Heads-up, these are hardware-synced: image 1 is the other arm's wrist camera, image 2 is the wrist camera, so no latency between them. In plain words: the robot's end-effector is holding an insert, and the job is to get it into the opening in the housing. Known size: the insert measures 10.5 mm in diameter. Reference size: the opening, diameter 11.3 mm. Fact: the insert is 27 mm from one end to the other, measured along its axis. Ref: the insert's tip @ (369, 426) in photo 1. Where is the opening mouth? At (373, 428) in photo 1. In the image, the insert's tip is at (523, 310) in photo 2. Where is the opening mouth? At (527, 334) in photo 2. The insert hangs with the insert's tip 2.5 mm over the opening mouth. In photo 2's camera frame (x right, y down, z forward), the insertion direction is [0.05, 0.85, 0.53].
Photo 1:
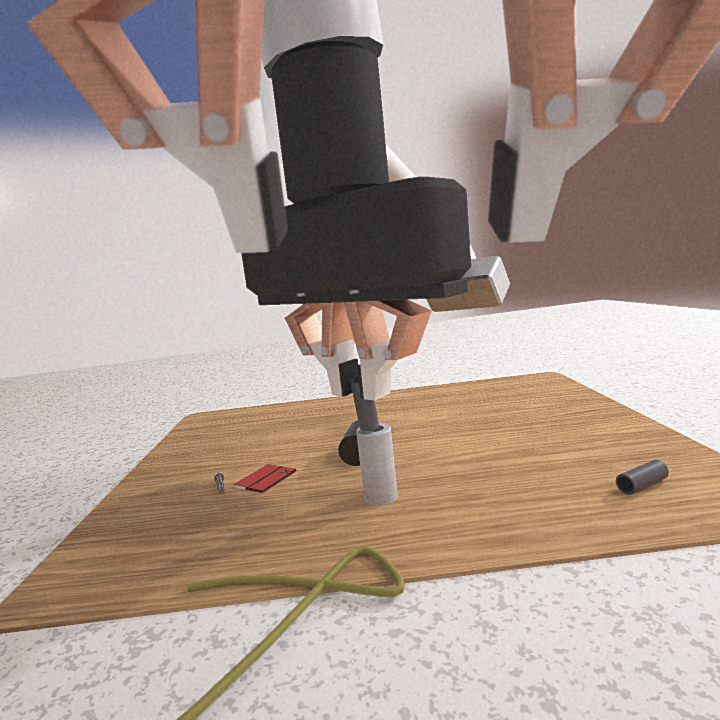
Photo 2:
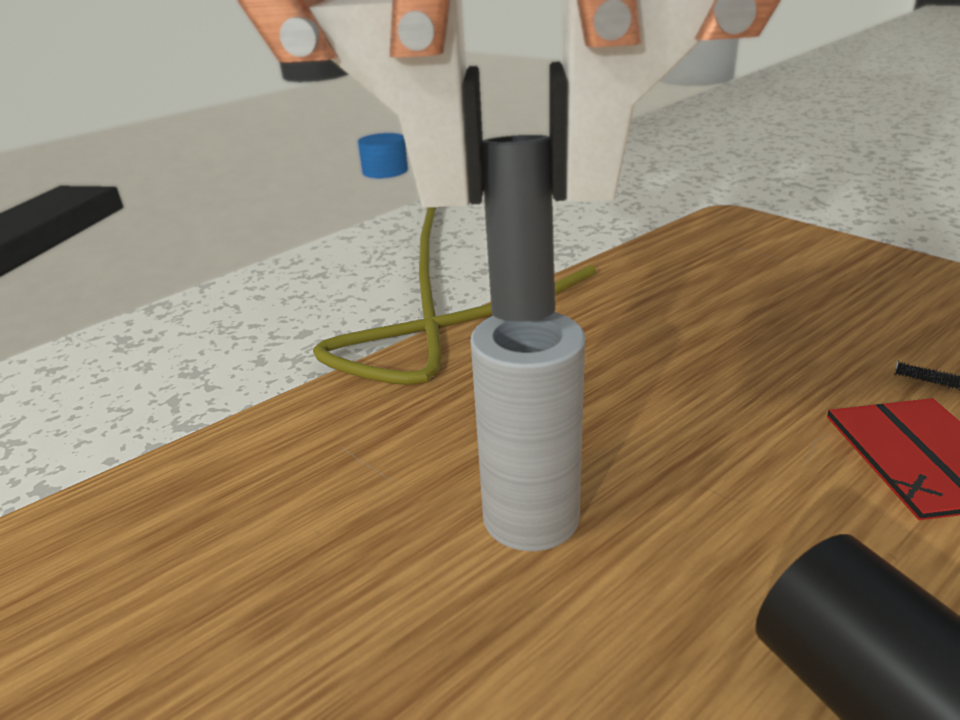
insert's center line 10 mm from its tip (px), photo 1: (366, 409)
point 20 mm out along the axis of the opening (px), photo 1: (369, 392)
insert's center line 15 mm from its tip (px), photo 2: (519, 219)
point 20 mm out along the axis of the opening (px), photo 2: (525, 215)
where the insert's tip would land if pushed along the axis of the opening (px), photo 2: (523, 323)
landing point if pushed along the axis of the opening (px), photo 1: (369, 430)
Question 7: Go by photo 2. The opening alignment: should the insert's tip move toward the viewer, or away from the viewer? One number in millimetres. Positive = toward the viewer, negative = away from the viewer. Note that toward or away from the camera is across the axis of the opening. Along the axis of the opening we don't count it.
3.7
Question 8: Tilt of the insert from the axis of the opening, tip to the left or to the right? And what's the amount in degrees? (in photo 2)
1° right
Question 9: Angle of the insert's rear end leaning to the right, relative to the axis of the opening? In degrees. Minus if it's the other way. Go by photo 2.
-1
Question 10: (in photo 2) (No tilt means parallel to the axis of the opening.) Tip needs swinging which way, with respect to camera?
Away from the camera.
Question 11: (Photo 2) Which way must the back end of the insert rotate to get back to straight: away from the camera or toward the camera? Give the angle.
Toward the camera, 8°
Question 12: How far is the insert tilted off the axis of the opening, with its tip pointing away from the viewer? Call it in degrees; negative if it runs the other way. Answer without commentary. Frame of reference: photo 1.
7
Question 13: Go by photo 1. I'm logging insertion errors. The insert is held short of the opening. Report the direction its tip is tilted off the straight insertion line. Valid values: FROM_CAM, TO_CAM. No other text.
FROM_CAM
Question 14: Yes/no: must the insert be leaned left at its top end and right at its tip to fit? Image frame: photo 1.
no
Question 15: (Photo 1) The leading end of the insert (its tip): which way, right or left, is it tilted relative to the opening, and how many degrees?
Right, 4°
